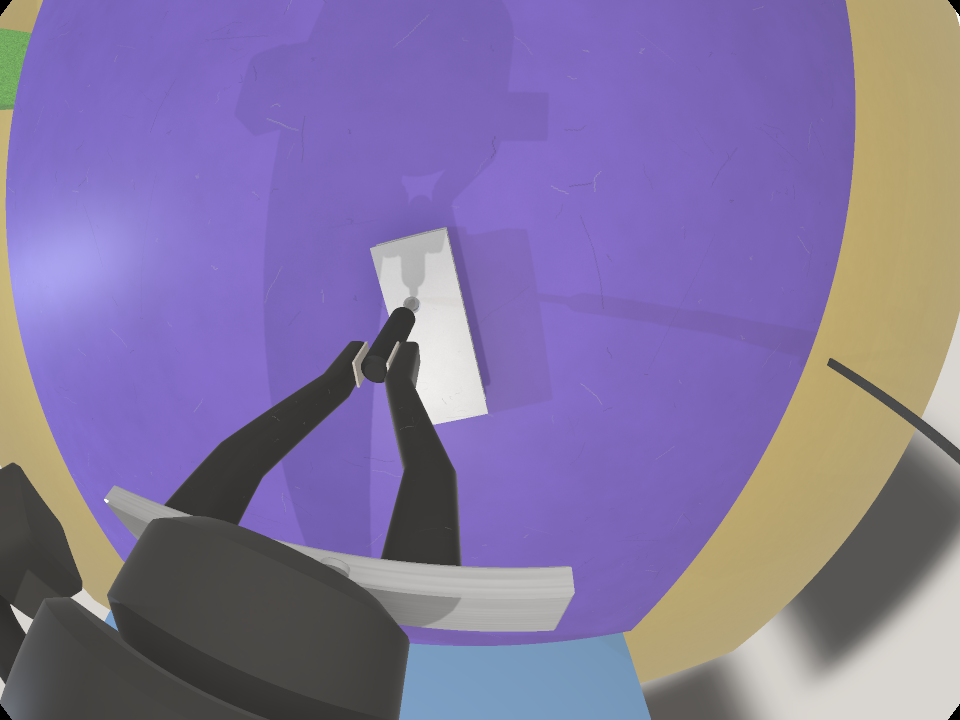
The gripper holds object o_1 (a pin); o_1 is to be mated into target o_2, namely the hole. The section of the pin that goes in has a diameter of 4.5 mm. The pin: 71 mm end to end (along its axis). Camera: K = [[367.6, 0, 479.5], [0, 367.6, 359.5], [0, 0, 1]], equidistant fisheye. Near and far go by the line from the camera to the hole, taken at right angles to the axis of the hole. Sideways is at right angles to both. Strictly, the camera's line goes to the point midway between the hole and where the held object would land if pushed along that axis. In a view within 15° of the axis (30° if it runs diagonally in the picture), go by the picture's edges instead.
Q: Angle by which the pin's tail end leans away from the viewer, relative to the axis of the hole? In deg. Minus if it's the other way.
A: 8

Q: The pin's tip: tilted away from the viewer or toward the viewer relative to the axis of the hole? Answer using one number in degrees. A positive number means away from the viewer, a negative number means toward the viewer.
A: -8

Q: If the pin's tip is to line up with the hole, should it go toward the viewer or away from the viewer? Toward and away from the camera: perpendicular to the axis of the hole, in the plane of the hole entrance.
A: away

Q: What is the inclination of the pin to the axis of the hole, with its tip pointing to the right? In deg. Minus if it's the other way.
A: 3

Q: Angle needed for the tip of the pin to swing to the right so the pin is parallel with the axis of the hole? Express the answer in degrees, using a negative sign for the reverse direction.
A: -3

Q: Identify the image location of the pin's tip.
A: (413,298)

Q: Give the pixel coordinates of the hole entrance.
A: (411,305)

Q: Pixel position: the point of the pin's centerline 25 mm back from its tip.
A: (403,318)

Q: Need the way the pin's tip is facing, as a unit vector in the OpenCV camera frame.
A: [0.04, -0.51, 0.86]

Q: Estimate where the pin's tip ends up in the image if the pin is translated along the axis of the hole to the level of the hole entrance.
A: (414,298)
